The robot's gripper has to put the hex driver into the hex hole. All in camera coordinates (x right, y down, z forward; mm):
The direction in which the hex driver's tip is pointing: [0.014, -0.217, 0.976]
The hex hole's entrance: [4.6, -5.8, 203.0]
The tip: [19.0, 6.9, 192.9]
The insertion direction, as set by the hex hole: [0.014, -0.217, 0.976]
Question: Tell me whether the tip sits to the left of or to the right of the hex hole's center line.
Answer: right
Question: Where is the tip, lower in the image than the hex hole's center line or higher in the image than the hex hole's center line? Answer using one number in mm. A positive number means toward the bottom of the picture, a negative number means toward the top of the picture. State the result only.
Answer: +10.2
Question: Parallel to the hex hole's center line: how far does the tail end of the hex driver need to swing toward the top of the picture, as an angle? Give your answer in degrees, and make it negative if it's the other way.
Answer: 0
